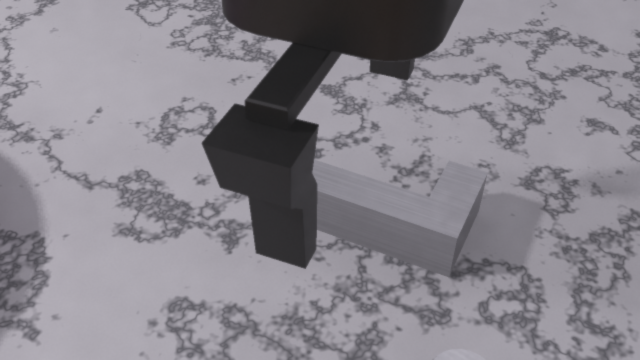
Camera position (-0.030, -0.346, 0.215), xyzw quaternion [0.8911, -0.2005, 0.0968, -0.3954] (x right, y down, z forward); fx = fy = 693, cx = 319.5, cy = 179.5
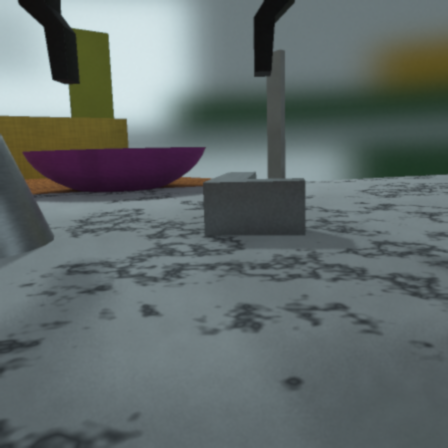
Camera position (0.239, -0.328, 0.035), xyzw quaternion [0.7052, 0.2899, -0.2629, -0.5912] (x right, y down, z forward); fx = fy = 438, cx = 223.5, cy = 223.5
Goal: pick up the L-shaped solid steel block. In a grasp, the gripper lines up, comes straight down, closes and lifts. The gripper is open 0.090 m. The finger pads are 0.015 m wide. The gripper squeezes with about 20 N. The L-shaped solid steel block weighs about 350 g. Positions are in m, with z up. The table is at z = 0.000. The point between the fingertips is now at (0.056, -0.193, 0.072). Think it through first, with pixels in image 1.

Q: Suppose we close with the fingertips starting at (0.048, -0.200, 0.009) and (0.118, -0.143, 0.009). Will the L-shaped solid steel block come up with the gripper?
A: Open fingertips: (330, 292) and (412, 155)
Their height above the table: 0.009 m
Way in: clear.
The fingers overlap it by 0.013 m from their tips.
Width at the pads: 0.016 m
Once gripped, the pads press on it head-on.
Weight: about 350 g
Center of mass: (381, 208), 0.005 m horizontally from the middle of where it's gripped
The pads can hold that.
Answer: Yes
